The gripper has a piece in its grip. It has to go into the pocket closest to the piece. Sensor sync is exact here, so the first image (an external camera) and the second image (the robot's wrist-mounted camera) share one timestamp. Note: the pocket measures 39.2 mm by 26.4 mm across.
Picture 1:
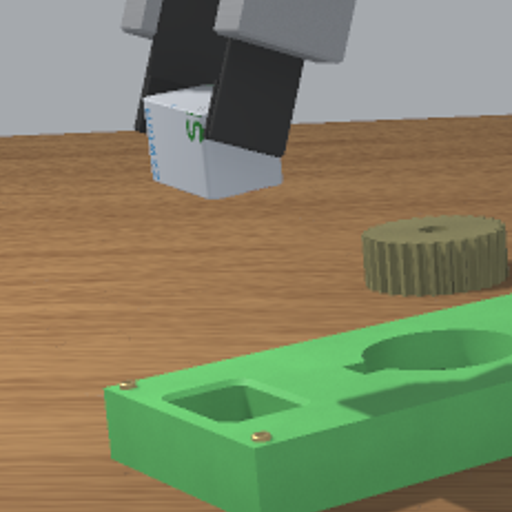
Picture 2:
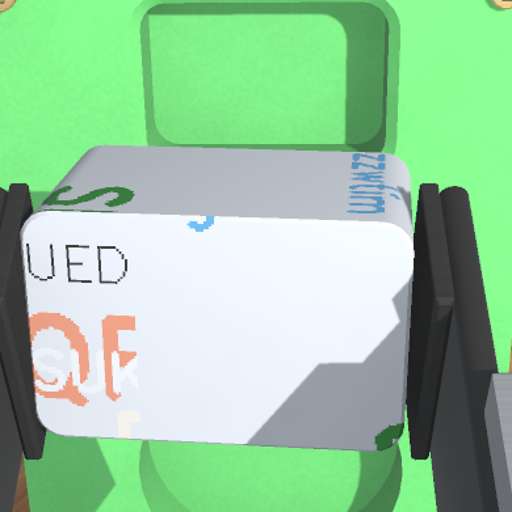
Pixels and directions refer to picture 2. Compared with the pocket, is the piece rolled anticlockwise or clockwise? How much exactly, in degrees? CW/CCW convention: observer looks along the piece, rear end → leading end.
1 degree clockwise

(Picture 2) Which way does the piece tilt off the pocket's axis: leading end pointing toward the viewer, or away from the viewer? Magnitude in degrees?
2 degrees away

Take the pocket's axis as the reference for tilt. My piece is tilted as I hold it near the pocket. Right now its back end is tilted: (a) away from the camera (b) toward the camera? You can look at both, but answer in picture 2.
b

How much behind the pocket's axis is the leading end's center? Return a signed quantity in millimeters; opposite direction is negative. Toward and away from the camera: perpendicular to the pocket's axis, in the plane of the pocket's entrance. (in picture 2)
1

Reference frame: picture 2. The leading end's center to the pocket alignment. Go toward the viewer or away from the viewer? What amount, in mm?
1 mm toward

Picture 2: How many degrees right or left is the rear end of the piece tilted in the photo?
4° left.

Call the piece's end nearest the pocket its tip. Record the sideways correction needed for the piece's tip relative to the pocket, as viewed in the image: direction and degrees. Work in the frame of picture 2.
Left, 4°
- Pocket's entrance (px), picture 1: (234, 399)
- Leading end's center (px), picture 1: (217, 181)
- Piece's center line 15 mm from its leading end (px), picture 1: (211, 129)
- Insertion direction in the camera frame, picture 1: [0.07, 0.97, 0.25]
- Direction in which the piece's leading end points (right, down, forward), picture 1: [0.07, 0.94, 0.32]
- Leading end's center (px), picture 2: (243, 250)
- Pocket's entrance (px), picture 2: (264, 88)
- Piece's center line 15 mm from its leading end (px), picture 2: (226, 301)
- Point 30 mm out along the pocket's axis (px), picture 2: (255, 147)
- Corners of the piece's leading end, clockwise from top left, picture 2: (77, 143), (411, 152), (401, 352), (90, 339)
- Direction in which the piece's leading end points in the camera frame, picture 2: [0.09, -0.41, 0.91]
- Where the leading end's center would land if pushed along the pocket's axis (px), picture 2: (265, 96)
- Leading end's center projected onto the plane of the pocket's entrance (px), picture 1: (238, 398)
